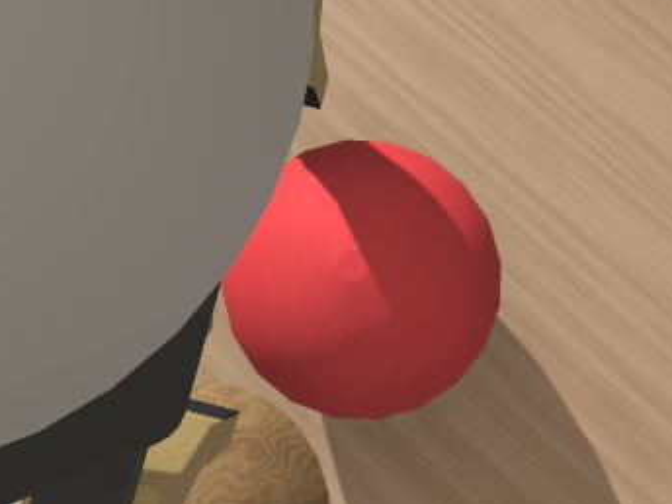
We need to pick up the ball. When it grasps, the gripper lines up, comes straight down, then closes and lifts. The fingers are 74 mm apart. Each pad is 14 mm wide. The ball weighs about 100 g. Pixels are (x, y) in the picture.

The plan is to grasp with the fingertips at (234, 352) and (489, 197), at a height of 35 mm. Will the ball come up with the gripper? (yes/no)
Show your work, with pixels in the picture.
Way in: clear.
The fingers overlap it by 34 mm from their tips.
Width at the pads: 67 mm
Once gripped, the pads press on it head-on.
Weight: about 100 g
Center of mass: (362, 279), 1 mm horizontally from the middle of where it's gripped
The pads can hold that.
Answer: yes
